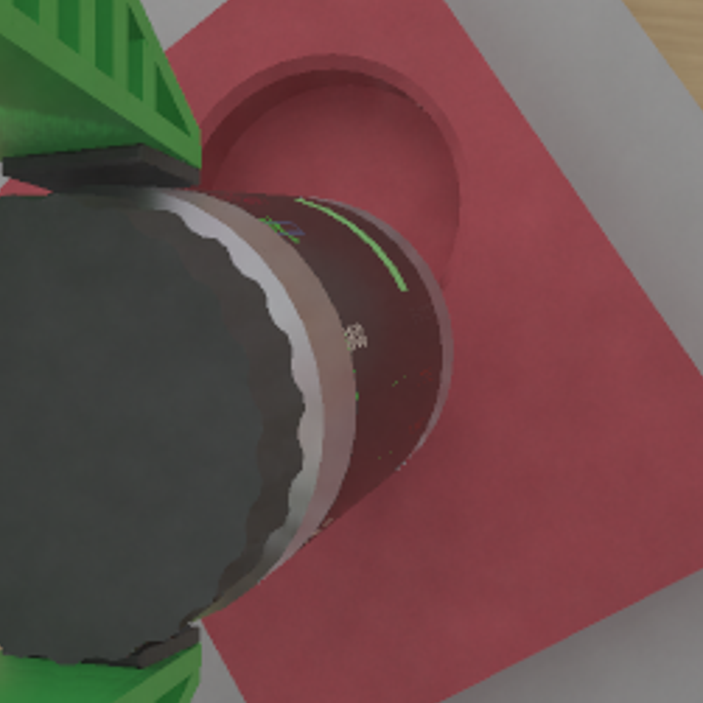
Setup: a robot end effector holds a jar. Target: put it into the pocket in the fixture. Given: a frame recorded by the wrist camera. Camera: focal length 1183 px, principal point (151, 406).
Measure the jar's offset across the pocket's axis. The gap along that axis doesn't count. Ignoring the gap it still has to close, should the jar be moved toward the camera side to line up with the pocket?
No
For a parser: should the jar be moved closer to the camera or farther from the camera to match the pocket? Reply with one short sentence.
It should be moved farther from the camera.
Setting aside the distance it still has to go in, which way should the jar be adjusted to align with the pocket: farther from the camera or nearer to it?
Farther
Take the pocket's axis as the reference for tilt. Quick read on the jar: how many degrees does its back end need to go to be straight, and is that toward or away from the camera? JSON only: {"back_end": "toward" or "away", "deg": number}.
{"back_end": "away", "deg": 2.7}
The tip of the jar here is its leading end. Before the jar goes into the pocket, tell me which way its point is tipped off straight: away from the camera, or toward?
Away
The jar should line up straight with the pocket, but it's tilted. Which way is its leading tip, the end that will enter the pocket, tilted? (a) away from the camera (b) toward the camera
a
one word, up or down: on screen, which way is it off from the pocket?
down
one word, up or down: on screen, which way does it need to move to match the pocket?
up
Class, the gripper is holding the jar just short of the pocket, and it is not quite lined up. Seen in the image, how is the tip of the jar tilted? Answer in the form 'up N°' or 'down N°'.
up 7.5°
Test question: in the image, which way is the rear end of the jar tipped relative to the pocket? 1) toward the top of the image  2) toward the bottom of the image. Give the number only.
2
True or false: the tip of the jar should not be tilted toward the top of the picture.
True
